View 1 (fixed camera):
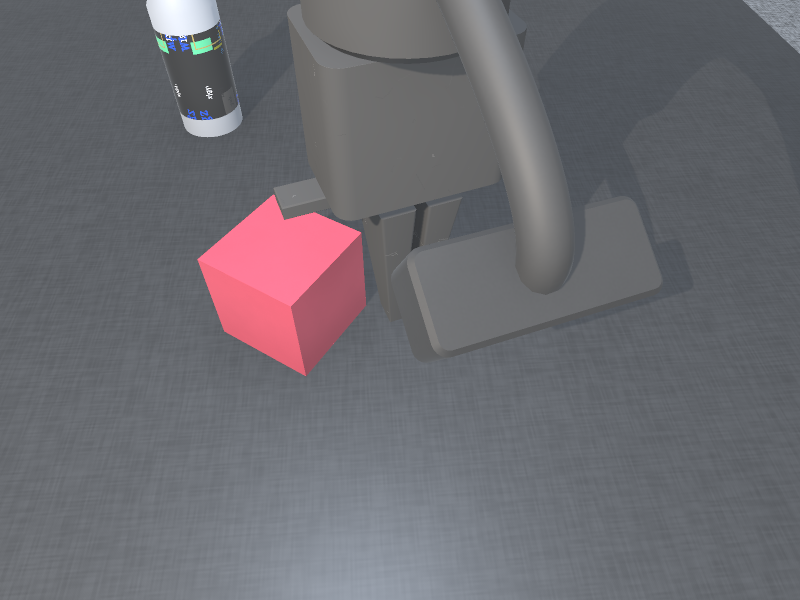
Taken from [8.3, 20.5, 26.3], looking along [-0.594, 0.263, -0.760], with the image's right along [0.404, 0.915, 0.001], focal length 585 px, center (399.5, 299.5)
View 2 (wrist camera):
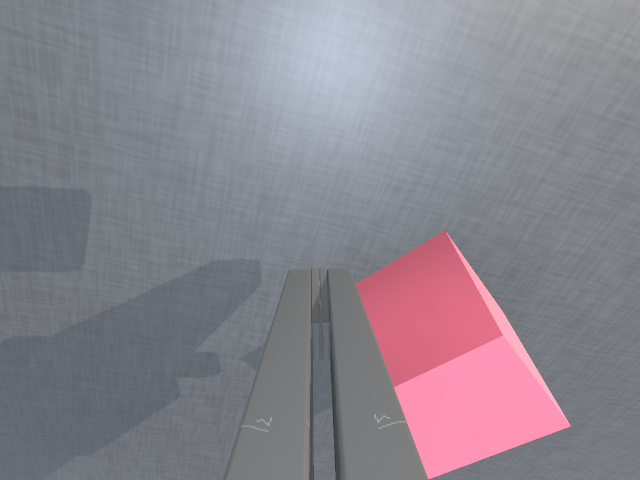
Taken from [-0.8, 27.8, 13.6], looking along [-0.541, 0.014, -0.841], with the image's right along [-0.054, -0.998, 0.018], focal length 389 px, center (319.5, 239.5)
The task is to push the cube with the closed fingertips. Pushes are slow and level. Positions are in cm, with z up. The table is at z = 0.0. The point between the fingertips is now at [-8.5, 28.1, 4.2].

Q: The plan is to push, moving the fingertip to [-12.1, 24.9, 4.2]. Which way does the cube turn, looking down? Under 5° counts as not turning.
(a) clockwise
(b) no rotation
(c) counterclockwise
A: b

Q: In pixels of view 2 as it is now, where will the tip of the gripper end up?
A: [414, 357]

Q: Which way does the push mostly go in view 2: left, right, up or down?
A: right

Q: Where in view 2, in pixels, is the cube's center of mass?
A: [435, 353]
